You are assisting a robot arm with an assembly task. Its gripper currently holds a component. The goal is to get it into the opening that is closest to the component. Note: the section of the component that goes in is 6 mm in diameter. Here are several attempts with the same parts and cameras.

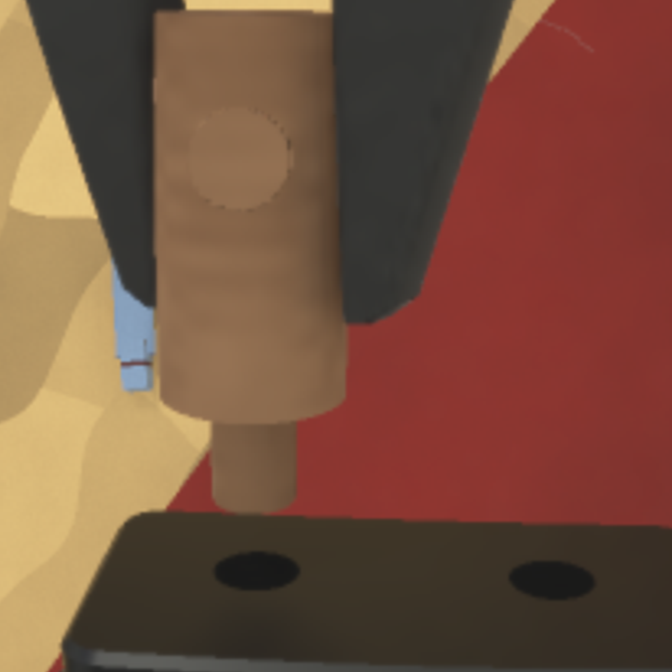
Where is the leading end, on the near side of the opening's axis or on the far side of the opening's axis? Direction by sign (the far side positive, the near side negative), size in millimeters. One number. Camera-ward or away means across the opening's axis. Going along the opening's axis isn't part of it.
0

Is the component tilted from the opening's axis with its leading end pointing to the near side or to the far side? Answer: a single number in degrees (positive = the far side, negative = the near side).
0

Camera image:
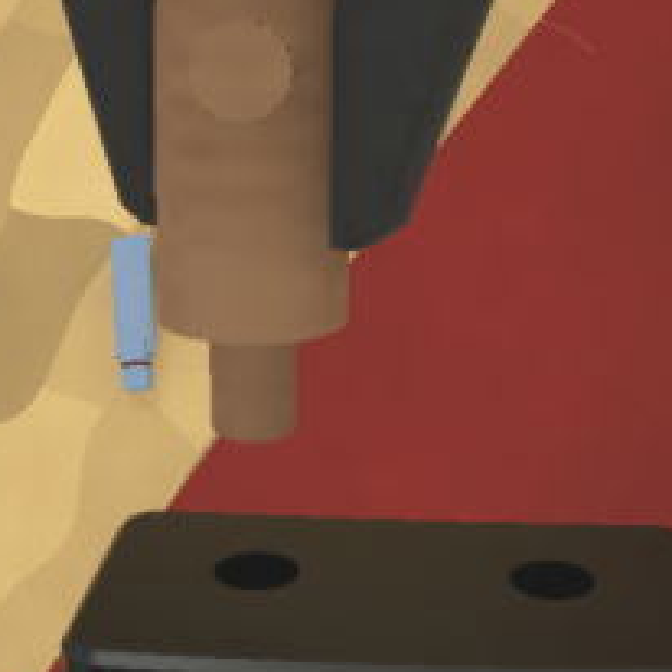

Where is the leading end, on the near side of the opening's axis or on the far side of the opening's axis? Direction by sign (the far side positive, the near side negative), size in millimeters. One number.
0

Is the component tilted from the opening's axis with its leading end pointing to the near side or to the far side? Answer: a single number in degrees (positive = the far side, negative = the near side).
0

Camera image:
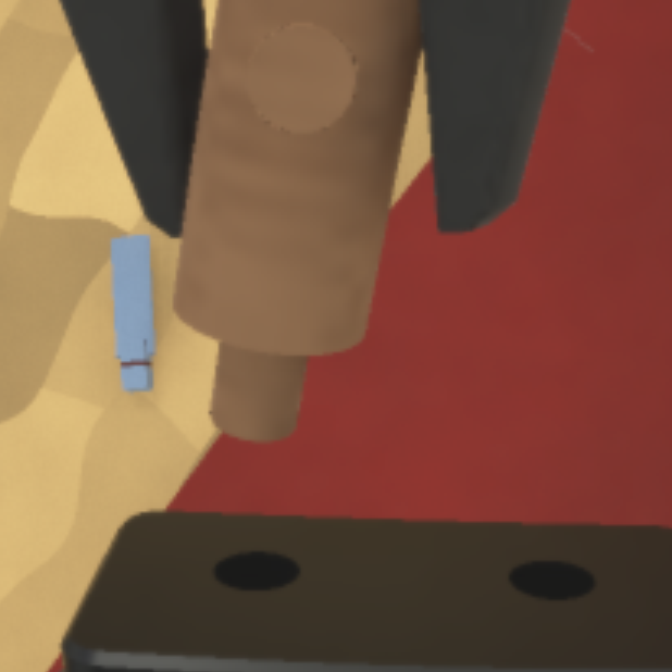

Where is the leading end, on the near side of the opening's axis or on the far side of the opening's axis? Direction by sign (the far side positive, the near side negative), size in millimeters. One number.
-1

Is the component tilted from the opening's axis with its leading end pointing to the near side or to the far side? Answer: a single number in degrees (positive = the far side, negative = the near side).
+6

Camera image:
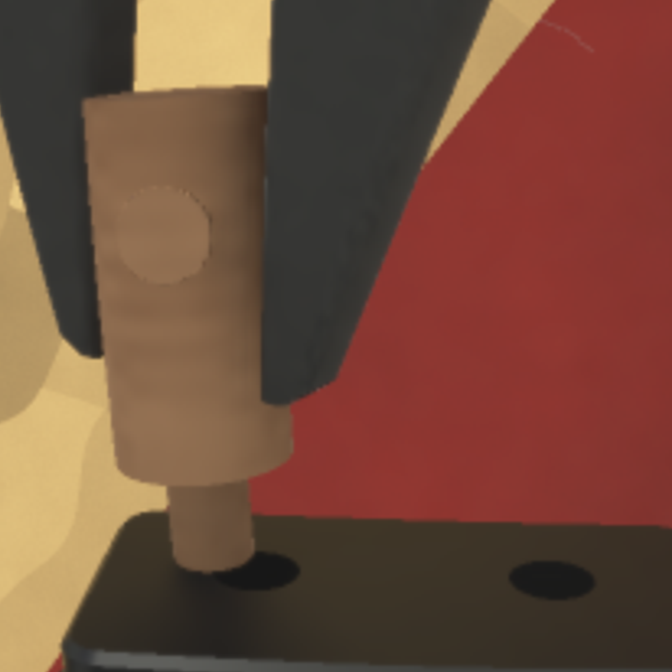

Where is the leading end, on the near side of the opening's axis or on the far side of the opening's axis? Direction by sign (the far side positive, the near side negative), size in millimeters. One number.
+2

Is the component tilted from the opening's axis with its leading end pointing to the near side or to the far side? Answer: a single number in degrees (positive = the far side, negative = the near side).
-3

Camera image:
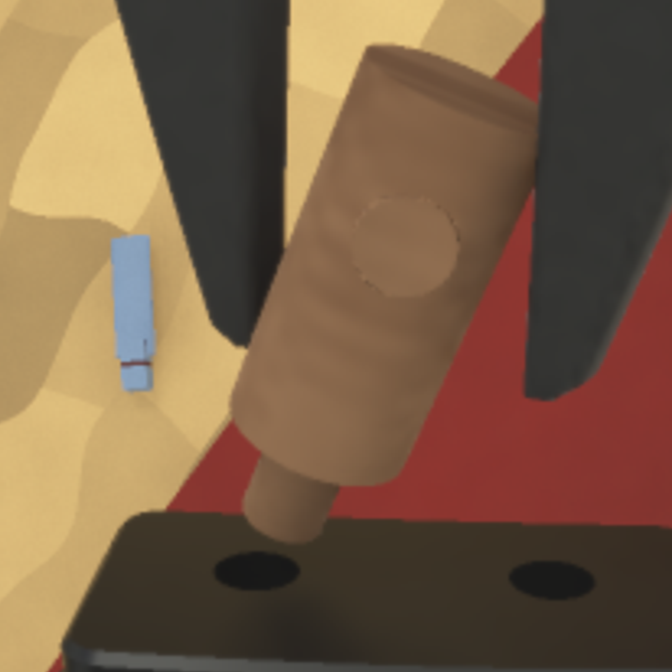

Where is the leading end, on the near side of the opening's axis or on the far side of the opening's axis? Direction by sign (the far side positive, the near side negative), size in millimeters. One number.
0

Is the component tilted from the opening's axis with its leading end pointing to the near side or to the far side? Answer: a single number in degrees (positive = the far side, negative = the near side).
+11

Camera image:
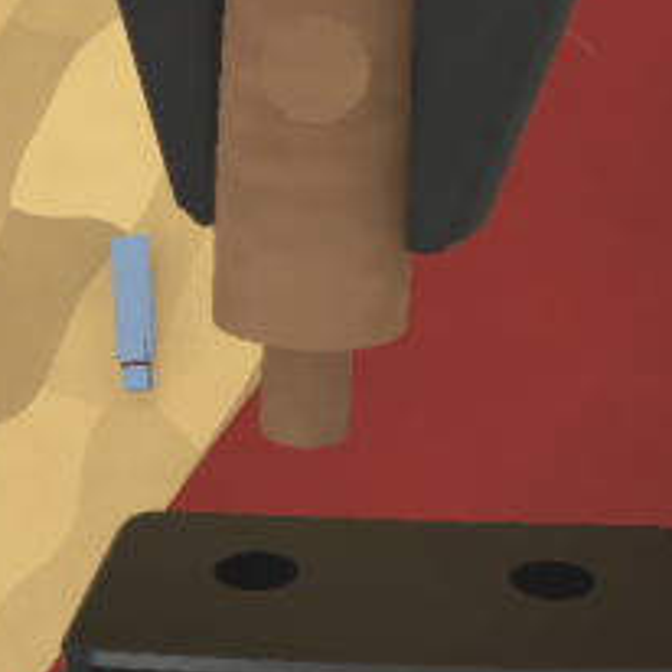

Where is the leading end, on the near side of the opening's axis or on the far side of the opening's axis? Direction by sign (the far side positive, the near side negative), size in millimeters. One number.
-2

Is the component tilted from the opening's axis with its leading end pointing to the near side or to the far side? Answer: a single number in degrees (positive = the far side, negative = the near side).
+1

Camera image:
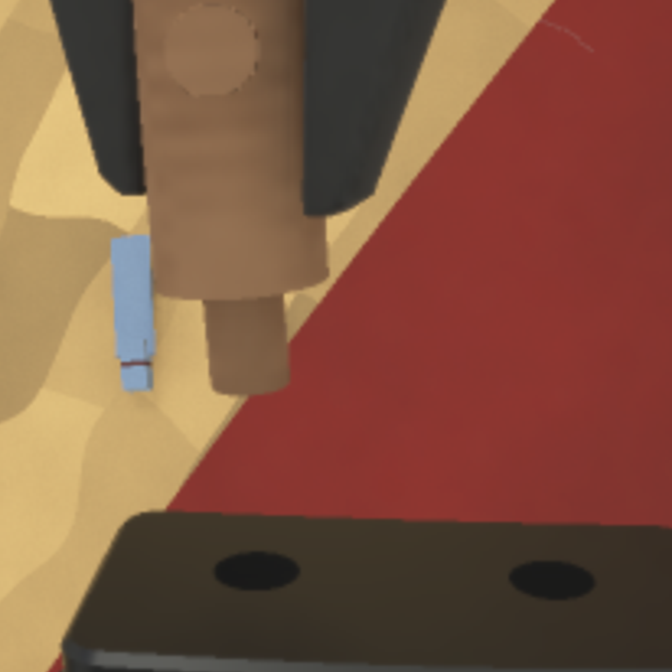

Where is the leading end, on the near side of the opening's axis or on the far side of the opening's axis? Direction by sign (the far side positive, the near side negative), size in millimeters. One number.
+7

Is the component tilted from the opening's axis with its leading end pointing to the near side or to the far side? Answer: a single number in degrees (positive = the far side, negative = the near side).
-3
